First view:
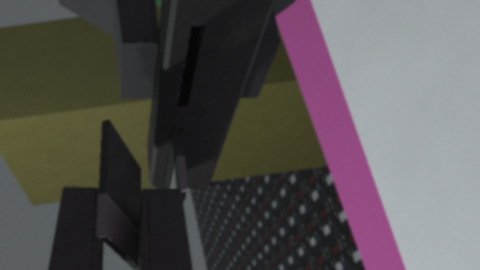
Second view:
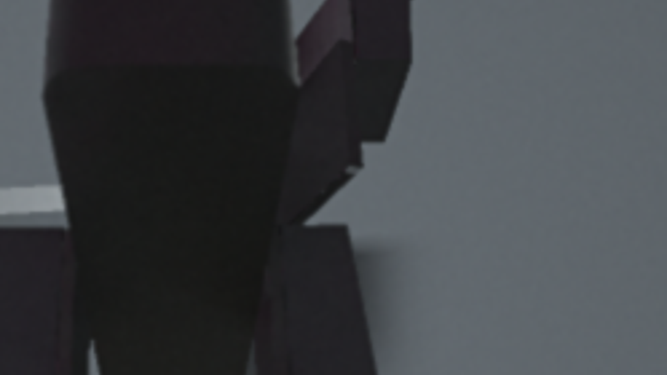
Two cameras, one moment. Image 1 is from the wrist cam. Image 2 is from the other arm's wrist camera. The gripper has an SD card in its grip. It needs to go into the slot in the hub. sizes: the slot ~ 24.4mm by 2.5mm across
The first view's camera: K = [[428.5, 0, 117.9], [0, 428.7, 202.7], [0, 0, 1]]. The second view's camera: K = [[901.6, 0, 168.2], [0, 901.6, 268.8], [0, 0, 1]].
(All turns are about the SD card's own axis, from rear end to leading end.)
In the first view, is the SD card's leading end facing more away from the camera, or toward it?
away

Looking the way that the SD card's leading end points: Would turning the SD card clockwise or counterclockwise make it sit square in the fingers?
clockwise
